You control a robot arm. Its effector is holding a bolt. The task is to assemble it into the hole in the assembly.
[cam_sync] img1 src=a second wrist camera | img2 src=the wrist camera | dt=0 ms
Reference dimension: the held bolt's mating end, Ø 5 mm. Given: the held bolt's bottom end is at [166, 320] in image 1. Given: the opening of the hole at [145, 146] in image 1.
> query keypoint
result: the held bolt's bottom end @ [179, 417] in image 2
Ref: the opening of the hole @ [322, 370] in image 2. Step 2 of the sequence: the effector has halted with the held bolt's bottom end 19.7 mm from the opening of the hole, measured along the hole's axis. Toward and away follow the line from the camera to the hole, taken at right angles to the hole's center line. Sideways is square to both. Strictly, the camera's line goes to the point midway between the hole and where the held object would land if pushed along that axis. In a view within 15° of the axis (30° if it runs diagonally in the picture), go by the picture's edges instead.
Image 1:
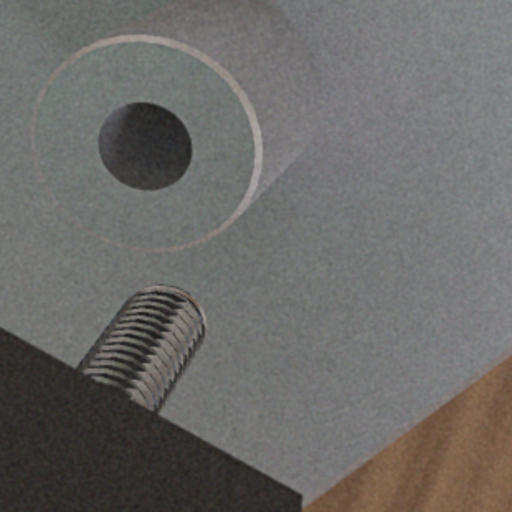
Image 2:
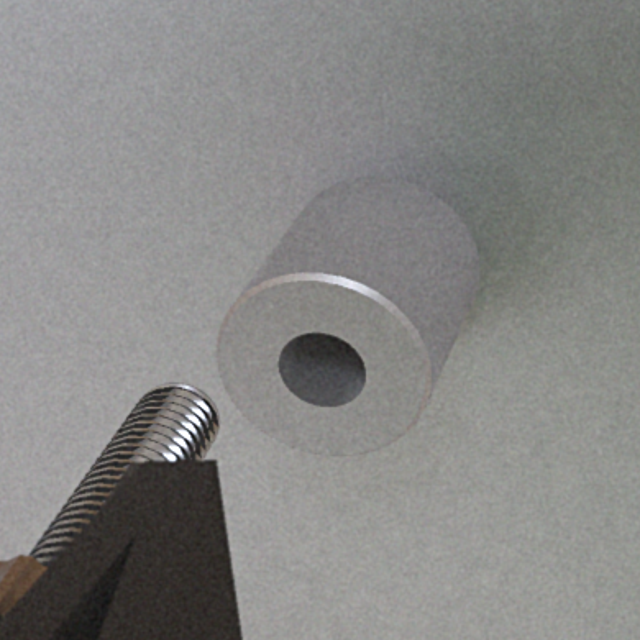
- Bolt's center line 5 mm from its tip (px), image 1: [135, 365]
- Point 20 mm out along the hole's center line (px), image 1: [11, 245]
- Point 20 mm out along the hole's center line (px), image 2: [218, 549]
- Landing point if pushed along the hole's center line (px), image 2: [291, 257]
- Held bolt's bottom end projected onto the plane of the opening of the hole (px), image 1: [268, 211]
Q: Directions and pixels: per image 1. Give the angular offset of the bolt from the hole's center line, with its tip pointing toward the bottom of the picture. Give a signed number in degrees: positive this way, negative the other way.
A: -7
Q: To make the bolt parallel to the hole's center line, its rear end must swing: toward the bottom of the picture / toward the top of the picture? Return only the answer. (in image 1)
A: Up
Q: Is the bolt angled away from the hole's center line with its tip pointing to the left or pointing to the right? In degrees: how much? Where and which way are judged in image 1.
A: Left, 1 degree
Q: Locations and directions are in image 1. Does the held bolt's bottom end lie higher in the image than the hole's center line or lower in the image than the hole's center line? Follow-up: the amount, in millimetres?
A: Lower, 5 mm
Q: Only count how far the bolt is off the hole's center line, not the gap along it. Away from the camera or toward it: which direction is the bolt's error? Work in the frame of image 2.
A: Toward the camera.
